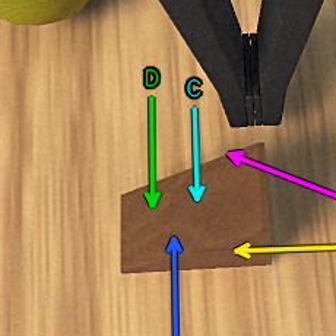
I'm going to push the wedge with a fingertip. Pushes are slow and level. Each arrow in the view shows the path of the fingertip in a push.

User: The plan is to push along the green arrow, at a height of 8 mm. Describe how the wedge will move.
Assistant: It slides, and turns counterclockwise by about 35° (seen from above).
